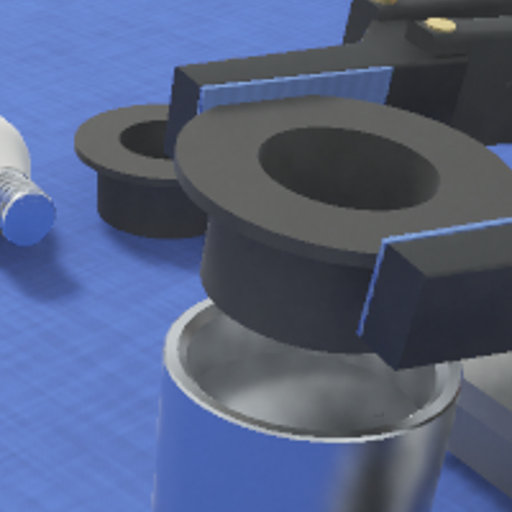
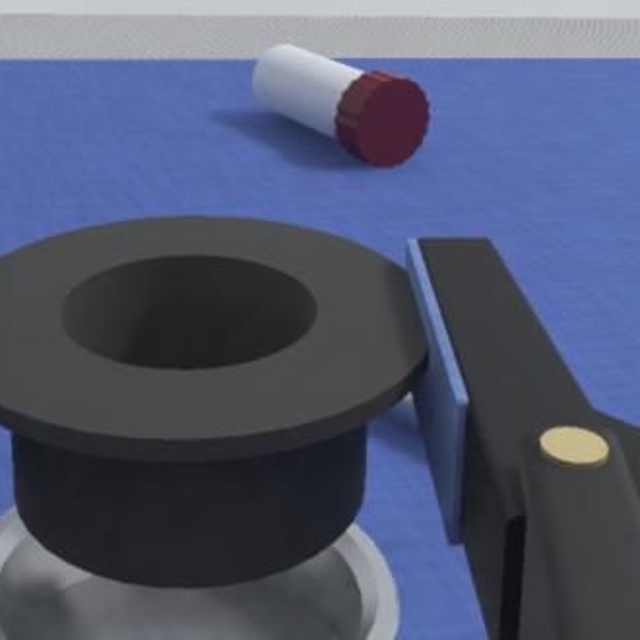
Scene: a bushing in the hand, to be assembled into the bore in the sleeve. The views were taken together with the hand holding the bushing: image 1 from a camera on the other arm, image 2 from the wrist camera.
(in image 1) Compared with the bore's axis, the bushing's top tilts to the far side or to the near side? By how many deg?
1° to the near side
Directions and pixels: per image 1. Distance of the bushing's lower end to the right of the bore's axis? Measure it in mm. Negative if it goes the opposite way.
0
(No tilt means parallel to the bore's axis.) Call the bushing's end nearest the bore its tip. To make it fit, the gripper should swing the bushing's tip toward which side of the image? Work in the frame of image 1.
Right
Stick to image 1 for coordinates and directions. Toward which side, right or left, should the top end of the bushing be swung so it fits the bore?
left
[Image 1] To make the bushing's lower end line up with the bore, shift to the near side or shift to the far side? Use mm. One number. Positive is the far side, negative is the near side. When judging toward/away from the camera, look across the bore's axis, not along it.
0
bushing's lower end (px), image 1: (319, 286)
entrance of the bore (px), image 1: (311, 354)
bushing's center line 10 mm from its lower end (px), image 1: (335, 222)
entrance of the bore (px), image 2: (180, 575)
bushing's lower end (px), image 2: (190, 475)
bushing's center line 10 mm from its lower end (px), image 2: (189, 384)
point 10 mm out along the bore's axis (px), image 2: (186, 485)
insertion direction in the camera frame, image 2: [-0.06, 0.97, 0.23]
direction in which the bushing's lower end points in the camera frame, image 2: [0.00, 0.96, 0.27]
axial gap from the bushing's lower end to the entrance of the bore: 11 mm
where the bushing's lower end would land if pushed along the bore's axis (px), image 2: (184, 574)
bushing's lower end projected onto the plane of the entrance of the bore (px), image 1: (309, 352)
